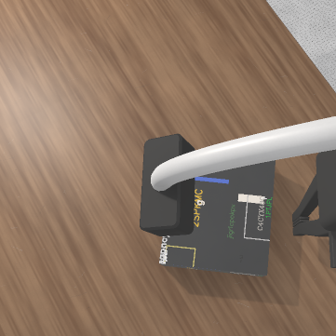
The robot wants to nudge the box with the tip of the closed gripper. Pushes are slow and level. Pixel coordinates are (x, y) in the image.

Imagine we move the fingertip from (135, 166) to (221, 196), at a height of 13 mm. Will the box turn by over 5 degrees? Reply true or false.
true
